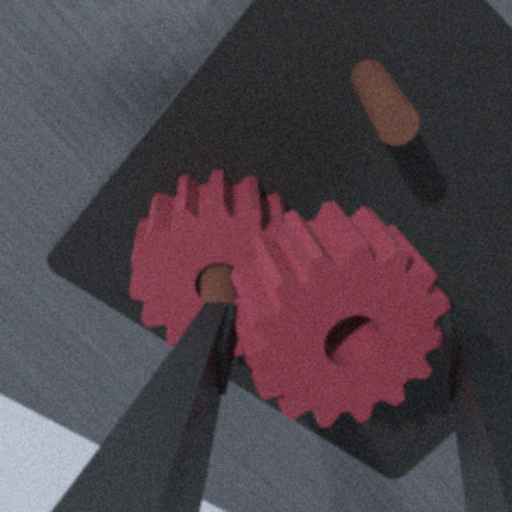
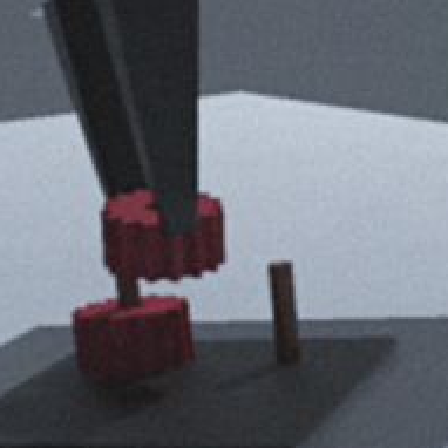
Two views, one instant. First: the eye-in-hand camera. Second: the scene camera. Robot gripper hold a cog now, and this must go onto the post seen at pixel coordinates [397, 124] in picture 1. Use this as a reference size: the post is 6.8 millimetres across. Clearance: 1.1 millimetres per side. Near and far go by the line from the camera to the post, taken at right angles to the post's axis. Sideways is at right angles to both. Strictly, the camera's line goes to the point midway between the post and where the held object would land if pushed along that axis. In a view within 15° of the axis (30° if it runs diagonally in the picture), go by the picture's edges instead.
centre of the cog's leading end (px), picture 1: [322, 291]
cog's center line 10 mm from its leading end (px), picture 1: [341, 322]
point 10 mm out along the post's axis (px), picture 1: [412, 146]
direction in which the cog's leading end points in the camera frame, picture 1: [-0.30, -0.48, 0.82]
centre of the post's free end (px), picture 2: [279, 263]
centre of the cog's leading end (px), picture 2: [164, 263]
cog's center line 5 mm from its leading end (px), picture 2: [163, 244]
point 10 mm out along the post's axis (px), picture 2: [276, 225]
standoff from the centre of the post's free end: 2.9 mm
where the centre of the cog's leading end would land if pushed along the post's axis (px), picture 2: [165, 274]
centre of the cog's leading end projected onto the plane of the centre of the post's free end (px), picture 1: [320, 282]
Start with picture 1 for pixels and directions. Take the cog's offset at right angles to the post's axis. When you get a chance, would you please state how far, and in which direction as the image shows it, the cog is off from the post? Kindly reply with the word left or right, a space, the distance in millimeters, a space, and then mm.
left 20.9 mm
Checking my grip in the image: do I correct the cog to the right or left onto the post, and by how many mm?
Right, 20.9 mm
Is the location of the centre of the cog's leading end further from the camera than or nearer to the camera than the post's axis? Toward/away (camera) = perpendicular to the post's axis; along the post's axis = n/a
further
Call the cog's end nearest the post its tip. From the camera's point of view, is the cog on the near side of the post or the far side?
The far side.
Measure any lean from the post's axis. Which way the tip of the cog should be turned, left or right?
It should be turned to the right.
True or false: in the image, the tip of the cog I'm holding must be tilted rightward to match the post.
True
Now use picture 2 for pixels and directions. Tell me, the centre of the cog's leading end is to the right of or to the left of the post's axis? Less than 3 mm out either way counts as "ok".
left
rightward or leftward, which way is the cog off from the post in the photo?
leftward
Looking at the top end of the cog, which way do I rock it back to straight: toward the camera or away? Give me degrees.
Away from the camera, 9°
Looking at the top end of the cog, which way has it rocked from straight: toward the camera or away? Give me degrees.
Toward the camera, 9°
